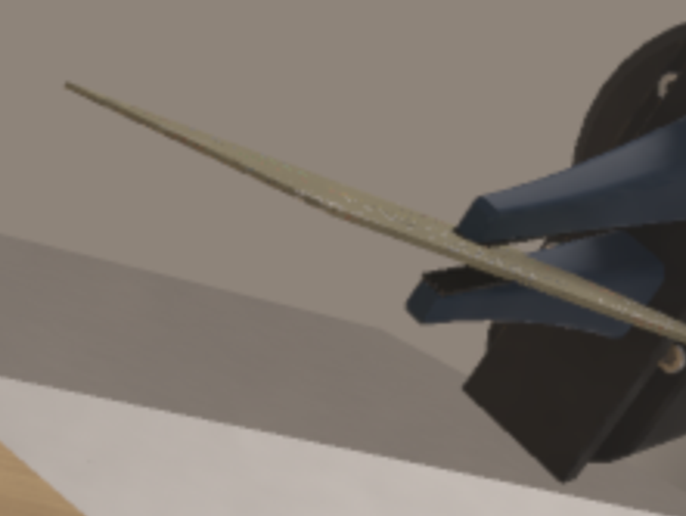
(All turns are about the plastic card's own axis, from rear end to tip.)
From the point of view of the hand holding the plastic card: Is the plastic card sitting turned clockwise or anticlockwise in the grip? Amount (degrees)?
clockwise, 22°
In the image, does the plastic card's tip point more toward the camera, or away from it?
toward
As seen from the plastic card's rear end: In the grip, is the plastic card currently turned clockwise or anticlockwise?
clockwise
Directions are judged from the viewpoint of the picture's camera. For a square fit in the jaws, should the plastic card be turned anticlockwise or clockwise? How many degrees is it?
clockwise, 22°
